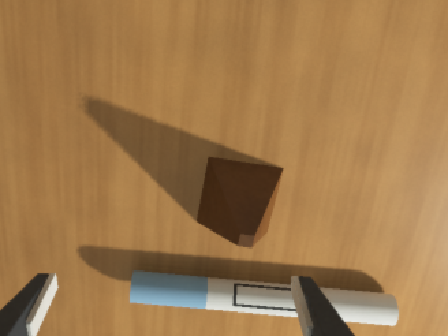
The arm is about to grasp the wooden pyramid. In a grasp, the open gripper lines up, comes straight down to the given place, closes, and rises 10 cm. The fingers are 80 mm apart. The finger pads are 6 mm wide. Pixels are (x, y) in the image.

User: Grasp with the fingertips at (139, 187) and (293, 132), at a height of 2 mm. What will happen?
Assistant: It slips out as the fingers close.
